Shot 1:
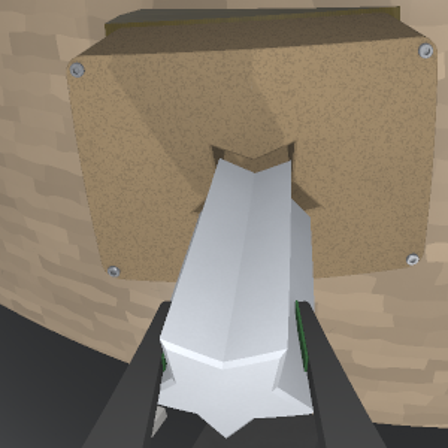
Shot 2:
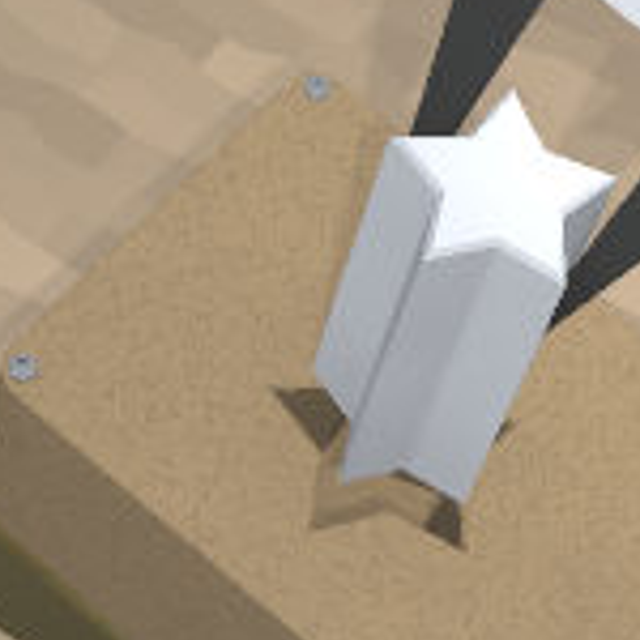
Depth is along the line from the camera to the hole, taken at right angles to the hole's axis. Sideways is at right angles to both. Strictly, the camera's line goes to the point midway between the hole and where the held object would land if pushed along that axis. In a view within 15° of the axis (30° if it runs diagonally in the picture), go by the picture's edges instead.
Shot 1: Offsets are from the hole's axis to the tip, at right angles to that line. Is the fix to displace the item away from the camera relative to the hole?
Yes

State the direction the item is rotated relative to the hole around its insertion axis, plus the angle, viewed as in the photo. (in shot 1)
clockwise, 3°

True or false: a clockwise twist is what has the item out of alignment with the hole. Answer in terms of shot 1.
True

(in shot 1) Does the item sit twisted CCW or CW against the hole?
It sits twisted 3° CW.

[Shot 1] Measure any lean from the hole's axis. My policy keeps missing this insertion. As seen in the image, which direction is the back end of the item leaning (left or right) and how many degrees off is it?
Left, 3 degrees
